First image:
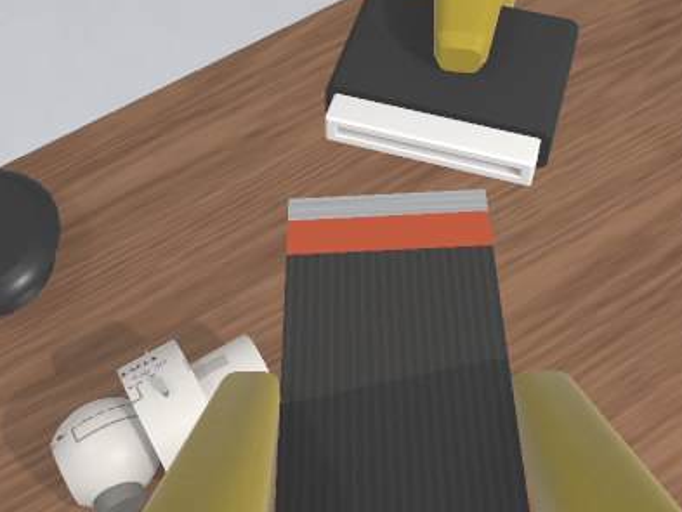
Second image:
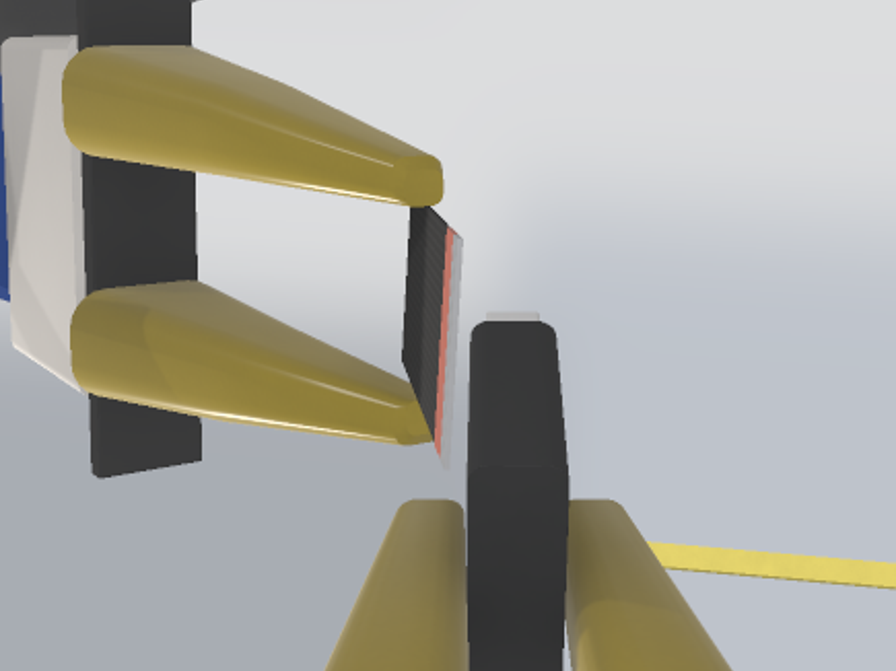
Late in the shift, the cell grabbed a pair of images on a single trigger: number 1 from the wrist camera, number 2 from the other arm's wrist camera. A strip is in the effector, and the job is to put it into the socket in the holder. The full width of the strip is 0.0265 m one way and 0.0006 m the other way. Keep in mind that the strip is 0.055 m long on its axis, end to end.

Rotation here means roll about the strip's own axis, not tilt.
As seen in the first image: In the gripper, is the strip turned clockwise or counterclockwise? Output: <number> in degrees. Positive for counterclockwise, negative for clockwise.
3.8
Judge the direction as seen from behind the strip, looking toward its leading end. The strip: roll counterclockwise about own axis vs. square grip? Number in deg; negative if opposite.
3.8
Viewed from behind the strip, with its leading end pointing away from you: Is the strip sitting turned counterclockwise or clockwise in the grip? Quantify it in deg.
3.8° counterclockwise
